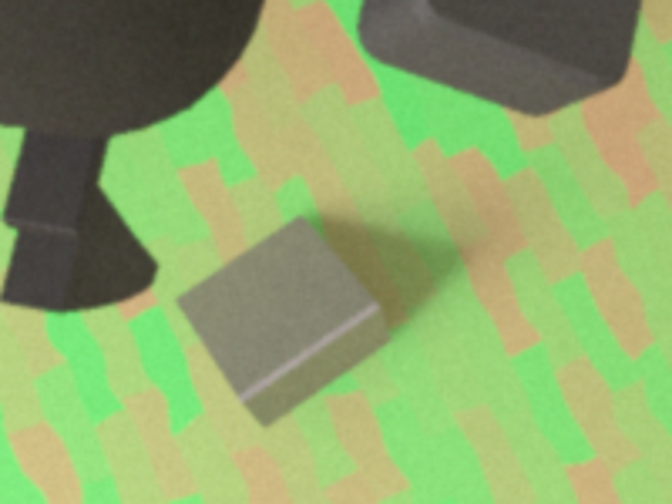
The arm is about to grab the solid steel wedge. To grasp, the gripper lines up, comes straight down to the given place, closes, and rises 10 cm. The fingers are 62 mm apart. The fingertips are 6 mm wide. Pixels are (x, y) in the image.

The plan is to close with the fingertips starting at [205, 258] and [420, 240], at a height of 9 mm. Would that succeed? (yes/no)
no
